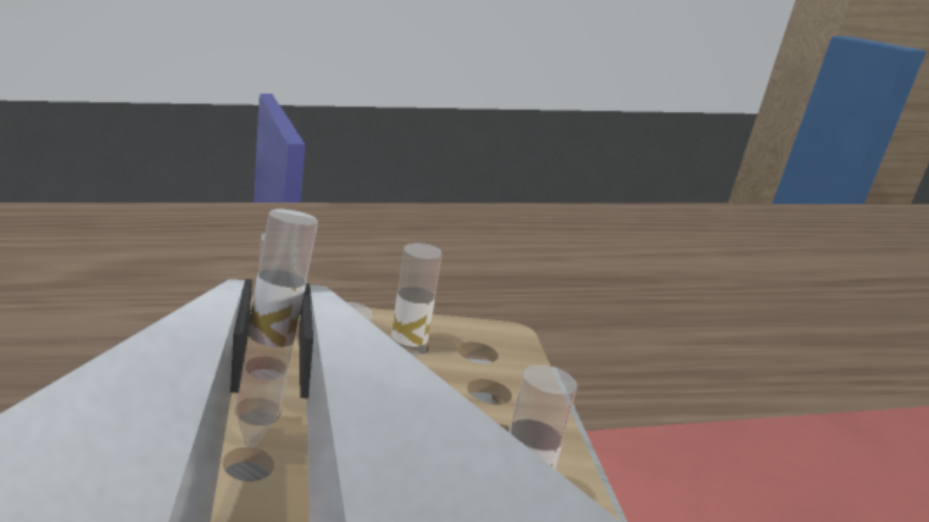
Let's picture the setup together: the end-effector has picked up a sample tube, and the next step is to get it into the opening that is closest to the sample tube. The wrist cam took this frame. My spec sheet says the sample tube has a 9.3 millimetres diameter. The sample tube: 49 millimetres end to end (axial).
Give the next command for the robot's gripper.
Swing the sample tube's top 6.6 degrees to the left and 6.3 degrees toward the viewer, pivoting on its tip. Shift the sample tube 4.3 mm toward the viewer. Then push it straight in.
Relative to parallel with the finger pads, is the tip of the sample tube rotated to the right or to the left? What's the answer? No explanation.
left
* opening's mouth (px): (248, 463)
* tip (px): (250, 444)
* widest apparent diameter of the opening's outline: 52 px
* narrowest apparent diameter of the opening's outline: 34 px
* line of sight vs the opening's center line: 49.9 degrees
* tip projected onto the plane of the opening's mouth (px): (249, 449)
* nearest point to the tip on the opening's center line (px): (248, 458)
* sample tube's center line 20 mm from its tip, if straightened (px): (254, 362)
